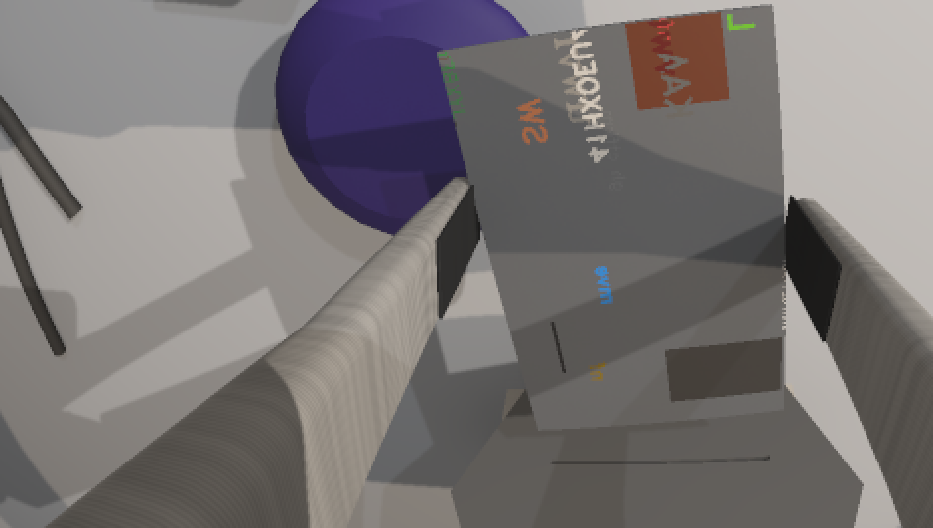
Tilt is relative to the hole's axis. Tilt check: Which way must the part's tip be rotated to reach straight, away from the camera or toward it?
The tip must be rotated 4° away from the camera.
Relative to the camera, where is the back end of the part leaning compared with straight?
Away from the camera
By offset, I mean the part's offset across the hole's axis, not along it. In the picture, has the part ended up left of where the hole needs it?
Yes
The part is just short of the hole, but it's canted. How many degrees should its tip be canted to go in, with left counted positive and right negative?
+7°
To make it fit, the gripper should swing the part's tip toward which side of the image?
Left
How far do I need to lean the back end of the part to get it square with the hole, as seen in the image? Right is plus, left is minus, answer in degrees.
7°
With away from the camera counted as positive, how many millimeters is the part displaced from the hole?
-6 mm
